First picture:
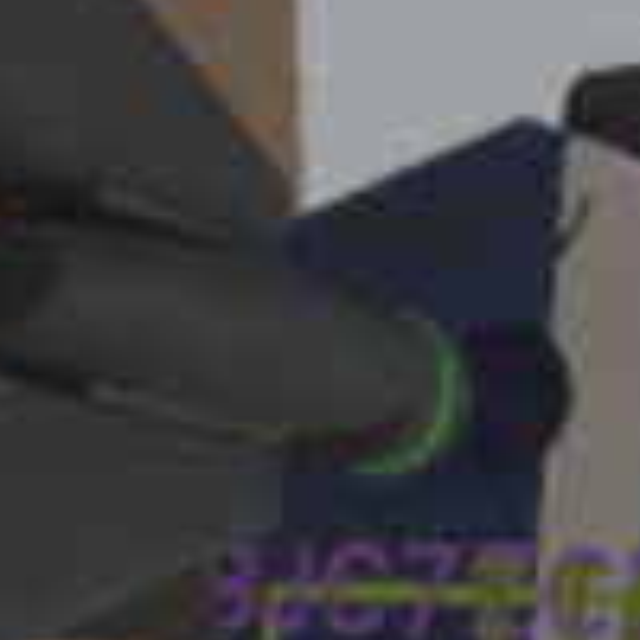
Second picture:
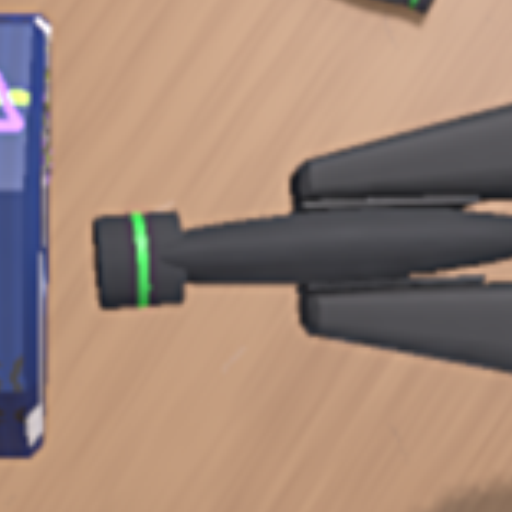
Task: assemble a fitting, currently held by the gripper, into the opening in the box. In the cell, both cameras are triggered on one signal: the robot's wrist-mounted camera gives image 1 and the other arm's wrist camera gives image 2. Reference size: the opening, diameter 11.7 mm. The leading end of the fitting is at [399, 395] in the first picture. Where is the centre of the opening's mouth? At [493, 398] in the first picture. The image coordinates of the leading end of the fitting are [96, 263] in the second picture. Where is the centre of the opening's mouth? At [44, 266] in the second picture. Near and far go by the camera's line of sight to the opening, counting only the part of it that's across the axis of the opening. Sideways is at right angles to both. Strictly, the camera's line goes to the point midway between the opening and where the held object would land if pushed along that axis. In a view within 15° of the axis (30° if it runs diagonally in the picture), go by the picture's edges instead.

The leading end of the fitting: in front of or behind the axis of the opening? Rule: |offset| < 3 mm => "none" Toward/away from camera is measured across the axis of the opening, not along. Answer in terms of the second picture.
Behind

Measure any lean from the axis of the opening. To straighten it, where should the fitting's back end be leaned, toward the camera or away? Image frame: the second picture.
It should be leaned toward the camera.

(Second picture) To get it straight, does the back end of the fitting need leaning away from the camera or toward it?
Toward the camera

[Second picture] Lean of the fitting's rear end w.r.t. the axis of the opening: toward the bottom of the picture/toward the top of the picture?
Up

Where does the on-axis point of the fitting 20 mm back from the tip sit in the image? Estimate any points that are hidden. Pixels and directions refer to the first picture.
[272, 361]

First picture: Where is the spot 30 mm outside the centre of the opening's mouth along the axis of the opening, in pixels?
[333, 299]

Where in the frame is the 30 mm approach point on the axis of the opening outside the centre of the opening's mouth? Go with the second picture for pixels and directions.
[305, 270]

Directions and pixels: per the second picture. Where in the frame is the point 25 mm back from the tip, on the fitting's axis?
[303, 249]

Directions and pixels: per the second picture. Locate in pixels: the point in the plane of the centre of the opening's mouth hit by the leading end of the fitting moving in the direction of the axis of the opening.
[45, 263]

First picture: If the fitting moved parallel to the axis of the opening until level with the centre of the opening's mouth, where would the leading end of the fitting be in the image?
[429, 411]

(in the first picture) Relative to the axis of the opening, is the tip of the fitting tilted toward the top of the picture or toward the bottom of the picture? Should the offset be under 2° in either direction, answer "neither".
Up

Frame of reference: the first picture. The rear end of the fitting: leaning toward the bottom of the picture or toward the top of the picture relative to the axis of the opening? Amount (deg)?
5° down

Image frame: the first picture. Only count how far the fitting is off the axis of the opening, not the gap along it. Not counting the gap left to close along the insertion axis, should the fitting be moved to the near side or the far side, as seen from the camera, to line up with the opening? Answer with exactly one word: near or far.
near

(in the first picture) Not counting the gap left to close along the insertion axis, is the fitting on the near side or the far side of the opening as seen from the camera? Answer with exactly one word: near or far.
far
